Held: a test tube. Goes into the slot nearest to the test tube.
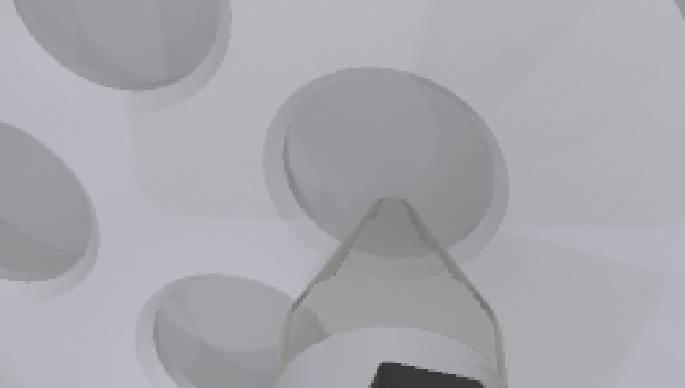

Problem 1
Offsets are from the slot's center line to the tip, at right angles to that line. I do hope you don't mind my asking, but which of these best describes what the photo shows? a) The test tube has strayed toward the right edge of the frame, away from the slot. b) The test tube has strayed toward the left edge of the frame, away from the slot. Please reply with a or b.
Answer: a
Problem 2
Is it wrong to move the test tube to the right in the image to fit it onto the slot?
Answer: Yes
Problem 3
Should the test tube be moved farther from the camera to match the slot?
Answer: No
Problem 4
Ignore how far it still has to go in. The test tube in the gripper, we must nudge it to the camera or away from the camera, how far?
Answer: To the camera, 2.0 mm.
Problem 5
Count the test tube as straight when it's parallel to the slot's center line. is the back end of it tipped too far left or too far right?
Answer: right
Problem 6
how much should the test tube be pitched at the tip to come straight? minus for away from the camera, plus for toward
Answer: -1.9°
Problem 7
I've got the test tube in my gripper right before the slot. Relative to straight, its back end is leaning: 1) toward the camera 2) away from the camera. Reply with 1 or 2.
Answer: 2
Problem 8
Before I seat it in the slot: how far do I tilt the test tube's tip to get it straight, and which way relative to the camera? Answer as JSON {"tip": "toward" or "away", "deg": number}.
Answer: {"tip": "away", "deg": 1.9}
